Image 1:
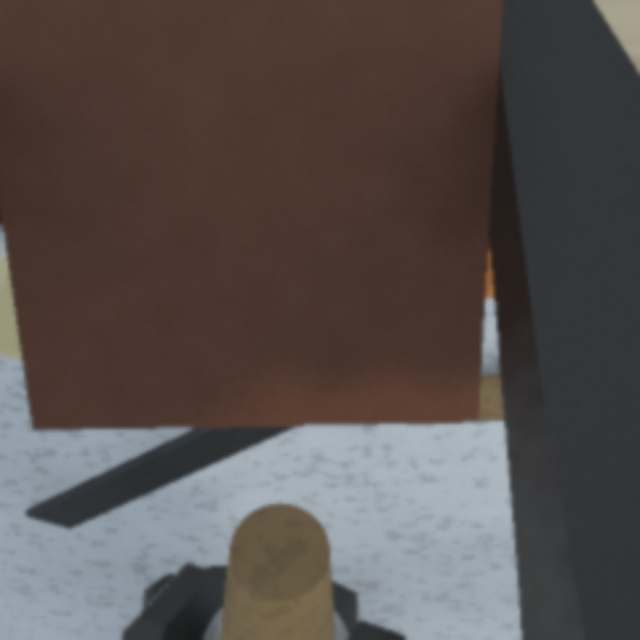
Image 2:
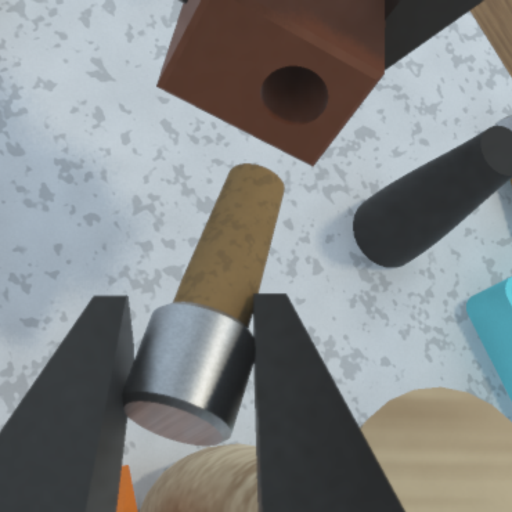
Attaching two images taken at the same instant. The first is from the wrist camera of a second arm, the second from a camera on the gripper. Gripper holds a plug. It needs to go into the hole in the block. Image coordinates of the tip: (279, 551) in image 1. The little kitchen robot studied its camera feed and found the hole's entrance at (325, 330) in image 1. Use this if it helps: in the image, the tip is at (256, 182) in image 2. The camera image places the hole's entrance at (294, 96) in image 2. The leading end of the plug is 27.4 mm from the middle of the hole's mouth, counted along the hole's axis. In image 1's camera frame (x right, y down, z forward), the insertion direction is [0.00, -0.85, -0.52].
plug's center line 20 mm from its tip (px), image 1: (277, 632)
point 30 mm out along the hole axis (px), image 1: (328, 572)
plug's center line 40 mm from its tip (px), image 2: (178, 409)
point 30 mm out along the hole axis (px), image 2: (280, 204)
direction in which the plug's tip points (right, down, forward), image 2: [0.28, -0.86, 0.42]
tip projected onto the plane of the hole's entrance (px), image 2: (272, 86)
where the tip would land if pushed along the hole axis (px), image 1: (272, 328)
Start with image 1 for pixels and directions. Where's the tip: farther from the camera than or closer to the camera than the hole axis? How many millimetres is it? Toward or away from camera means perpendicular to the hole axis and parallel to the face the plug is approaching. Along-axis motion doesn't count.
0 mm
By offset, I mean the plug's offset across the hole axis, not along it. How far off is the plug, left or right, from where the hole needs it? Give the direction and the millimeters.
4 mm left
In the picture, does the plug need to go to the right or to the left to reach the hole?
It needs to go to the right.
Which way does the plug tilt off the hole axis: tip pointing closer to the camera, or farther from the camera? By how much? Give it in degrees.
closer, 17.0°
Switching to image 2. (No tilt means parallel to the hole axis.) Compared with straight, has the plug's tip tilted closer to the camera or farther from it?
Closer to the camera.
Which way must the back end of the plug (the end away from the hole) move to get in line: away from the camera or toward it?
Toward it
